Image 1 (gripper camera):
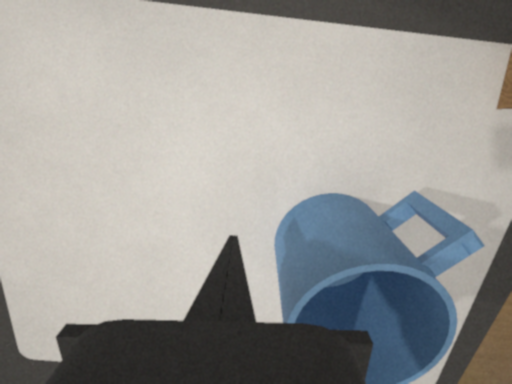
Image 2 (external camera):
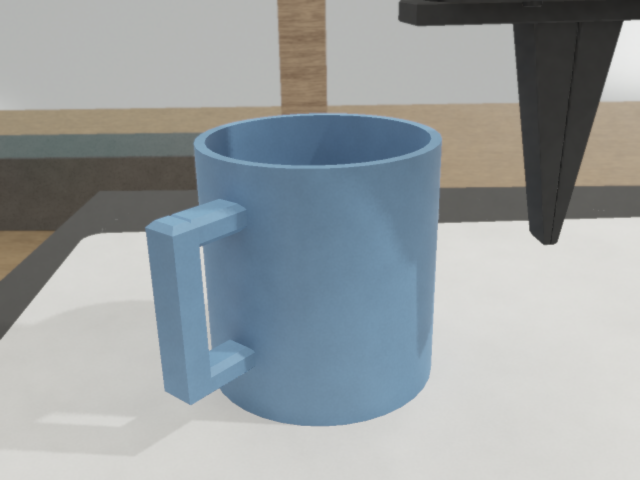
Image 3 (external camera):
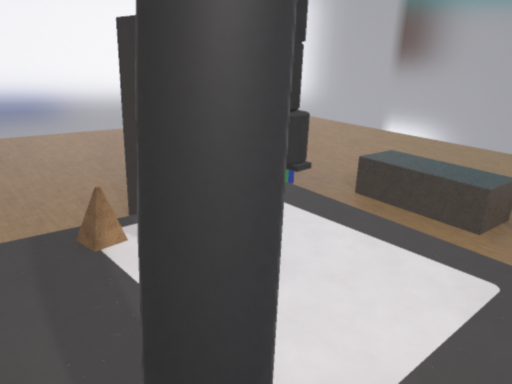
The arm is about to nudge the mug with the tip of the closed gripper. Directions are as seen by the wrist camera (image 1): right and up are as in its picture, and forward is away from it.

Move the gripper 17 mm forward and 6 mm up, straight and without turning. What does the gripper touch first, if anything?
Nothing

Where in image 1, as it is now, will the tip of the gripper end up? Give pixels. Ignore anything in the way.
[235, 228]

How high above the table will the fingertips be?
40 mm

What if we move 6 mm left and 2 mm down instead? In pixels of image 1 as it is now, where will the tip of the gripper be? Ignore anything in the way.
[222, 246]

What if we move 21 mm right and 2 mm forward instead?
[271, 243]

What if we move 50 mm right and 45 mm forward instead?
[309, 232]

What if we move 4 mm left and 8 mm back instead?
[223, 246]
